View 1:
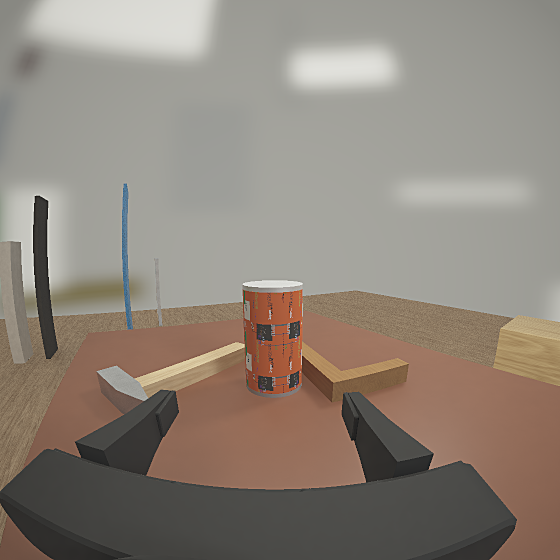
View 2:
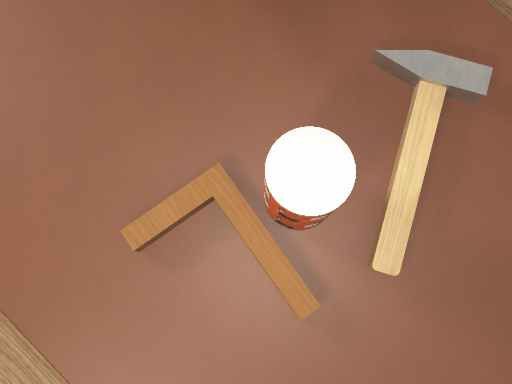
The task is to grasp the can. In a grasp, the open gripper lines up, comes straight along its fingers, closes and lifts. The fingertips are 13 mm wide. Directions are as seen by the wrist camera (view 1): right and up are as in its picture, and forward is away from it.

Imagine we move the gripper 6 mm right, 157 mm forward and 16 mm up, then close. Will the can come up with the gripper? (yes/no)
no

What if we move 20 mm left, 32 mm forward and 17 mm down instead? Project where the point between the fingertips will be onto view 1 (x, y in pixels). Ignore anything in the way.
(229, 407)

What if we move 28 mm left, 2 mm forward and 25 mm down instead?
(206, 442)
